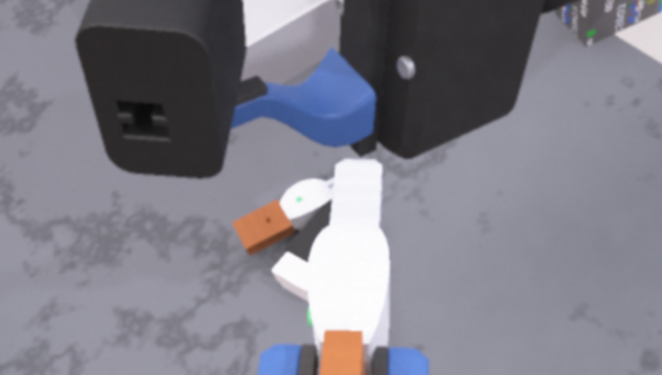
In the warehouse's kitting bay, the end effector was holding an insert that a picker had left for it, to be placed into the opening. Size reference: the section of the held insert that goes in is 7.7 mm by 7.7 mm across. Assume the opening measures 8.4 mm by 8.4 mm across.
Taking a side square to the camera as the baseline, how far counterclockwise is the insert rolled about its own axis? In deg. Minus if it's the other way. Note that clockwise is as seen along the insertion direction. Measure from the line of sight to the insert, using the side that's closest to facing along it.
5

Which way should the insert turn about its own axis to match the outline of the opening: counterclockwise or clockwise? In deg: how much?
clockwise, 5°

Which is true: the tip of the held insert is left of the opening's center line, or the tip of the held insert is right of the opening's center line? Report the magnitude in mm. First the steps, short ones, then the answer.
Tip at (360, 170), opening at (142, 121)
Gap along the axis ≈ 11.9 mm
Pushed straight in, it lands at (363, 123)
Its miss has a component of 218.2 px right
Scale that way ≈ 5.49 px/mm
Offset = 218.2 / 5.49 = 39.7 mm
So: right, 39.7 mm

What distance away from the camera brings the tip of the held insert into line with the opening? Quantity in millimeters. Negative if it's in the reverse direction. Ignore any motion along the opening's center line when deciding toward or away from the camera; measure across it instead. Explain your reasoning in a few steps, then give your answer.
Tip at (360, 170), opening at (142, 121)
Gap along the axis ≈ 11.9 mm
Pushed straight in, it lands at (363, 123)
Its miss has a component of 46.0 px closer to the camera
Scale that way ≈ 4.0 px/mm
Offset = 46.0 / 4.0 = 11.5 mm
So: 11.5

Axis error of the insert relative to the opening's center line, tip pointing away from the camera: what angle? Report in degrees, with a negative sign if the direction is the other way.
0
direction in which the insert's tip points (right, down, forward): [0.06, -0.83, 0.56]
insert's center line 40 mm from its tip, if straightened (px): (345, 367)
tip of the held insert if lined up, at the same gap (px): (128, 167)
